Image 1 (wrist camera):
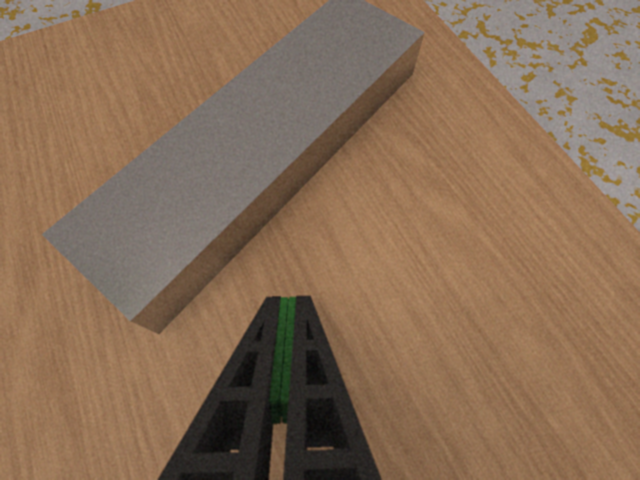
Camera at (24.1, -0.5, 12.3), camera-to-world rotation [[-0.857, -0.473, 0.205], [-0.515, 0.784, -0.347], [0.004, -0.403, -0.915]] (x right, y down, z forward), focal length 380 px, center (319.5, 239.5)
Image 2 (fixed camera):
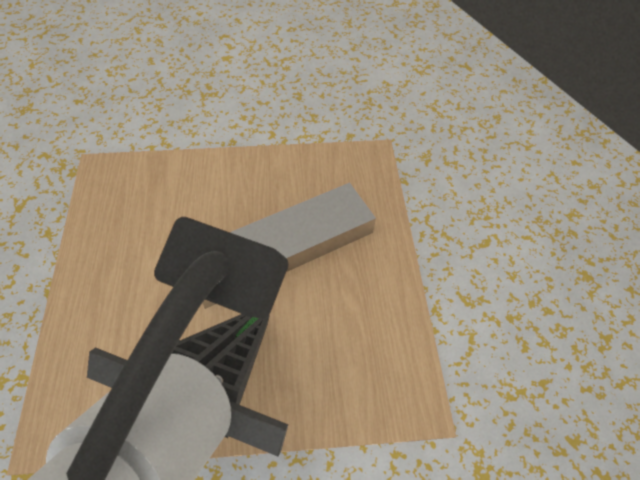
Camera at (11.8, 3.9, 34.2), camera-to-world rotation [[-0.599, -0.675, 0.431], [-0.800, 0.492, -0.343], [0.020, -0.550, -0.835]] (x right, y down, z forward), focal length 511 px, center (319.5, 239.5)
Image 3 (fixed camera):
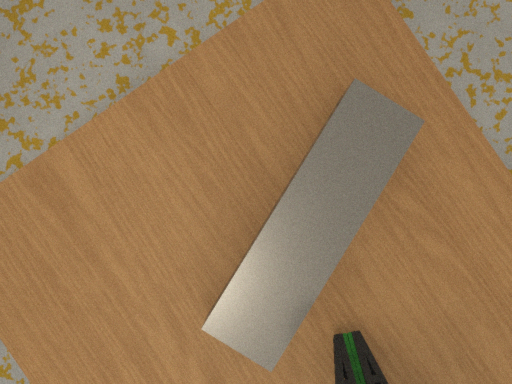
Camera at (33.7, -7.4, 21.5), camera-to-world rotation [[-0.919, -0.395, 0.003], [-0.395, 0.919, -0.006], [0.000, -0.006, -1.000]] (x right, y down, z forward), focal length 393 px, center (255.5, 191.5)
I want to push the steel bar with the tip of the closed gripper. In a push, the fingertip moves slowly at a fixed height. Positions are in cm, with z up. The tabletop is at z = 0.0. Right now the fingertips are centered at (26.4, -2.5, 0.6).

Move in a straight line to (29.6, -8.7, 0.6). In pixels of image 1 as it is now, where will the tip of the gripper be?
(306, 128)

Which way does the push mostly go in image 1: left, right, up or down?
up

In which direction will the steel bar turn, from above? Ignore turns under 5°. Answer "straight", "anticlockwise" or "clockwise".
anticlockwise
